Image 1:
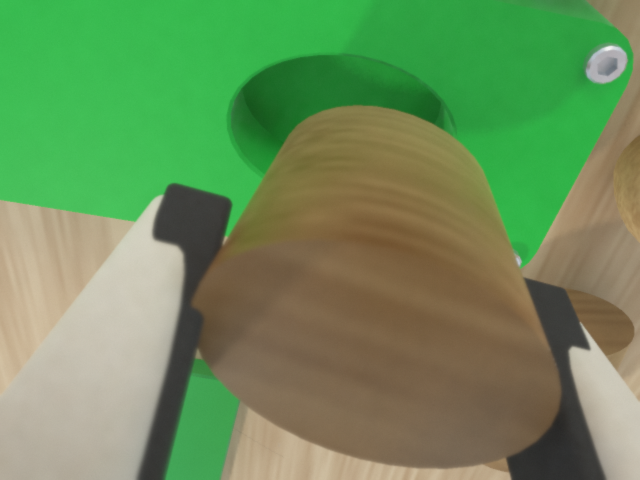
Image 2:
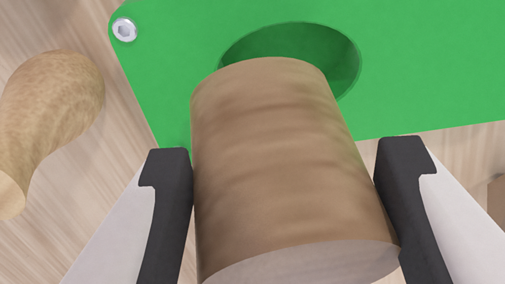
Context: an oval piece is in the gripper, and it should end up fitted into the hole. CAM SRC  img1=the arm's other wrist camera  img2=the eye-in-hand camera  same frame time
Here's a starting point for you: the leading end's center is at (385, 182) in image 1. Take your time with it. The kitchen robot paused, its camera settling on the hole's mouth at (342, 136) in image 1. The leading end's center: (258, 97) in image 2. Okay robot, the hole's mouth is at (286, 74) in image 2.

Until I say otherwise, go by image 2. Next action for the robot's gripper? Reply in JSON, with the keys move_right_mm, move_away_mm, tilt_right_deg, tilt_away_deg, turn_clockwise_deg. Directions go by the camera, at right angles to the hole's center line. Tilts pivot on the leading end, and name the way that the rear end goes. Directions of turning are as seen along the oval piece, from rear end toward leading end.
{"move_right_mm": 7.1, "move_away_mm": -0.1, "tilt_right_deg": -9, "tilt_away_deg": -9, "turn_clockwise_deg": -7}
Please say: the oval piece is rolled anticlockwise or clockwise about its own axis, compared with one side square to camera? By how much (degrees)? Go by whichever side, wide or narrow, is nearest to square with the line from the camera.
clockwise, 6.6°
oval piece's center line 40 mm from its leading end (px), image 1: (375, 329)
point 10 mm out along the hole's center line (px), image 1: (342, 166)
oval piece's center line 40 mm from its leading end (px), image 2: (295, 247)
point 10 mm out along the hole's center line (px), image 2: (287, 94)
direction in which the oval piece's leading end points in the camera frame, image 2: [-0.14, -0.72, 0.68]
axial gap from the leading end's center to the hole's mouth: 10.9 mm
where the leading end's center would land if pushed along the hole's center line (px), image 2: (259, 76)
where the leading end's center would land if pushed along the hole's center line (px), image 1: (381, 148)
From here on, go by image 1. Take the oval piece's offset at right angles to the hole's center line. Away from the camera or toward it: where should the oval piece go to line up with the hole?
Toward it
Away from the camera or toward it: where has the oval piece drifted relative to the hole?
Away from it
